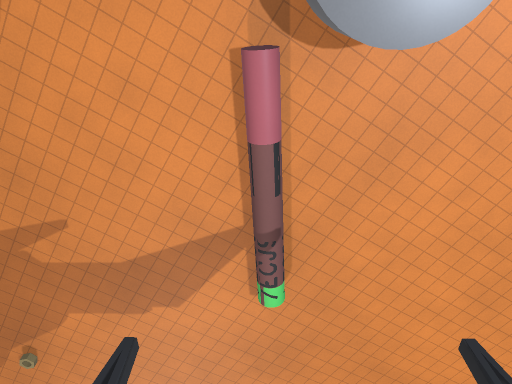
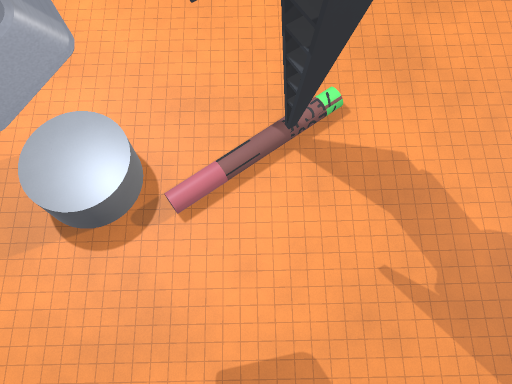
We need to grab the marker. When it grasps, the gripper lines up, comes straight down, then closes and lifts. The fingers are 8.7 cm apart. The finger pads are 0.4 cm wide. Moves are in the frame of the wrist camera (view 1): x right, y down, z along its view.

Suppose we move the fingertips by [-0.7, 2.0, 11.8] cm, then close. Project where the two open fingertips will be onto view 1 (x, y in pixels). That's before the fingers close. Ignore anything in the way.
[190, 294] and [336, 294]

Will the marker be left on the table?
No.

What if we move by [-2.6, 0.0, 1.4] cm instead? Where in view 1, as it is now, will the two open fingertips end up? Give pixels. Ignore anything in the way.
[69, 323] and [349, 324]

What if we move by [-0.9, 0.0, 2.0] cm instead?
[129, 317] and [397, 318]
